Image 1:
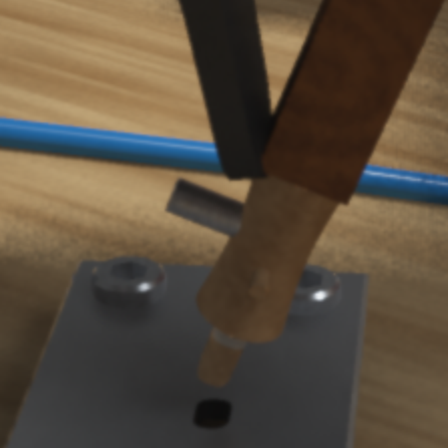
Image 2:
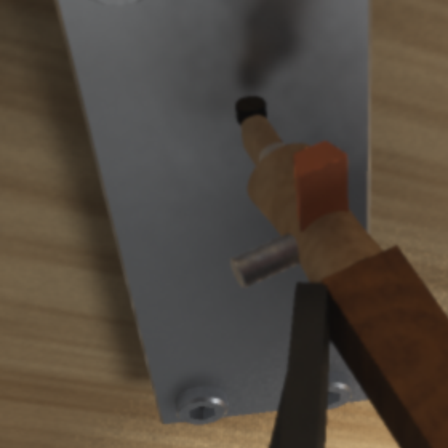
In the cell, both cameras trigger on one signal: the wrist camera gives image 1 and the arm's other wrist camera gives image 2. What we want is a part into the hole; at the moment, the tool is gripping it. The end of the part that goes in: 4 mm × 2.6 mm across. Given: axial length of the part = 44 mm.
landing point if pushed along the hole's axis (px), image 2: (249, 103)
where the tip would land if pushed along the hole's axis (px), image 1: (213, 405)
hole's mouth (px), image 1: (212, 413)
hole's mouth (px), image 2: (251, 111)
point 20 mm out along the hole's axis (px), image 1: (204, 189)
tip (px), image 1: (212, 373)
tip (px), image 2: (252, 129)
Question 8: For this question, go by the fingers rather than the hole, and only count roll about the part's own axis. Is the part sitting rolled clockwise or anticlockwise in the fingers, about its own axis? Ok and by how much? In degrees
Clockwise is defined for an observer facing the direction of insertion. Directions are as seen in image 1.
0 degrees
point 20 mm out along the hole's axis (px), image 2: (270, 289)
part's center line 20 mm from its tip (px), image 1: (306, 166)
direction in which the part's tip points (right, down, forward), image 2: [-0.51, -0.71, 0.49]
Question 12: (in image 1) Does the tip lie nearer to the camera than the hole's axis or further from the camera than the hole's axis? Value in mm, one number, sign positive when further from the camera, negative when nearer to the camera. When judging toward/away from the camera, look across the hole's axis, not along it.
1.1
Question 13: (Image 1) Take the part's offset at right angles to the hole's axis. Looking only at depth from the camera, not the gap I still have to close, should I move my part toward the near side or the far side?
Toward the near side.
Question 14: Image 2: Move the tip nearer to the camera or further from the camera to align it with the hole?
further
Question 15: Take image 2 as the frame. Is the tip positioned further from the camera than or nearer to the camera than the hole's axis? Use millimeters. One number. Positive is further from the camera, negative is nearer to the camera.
-1.1
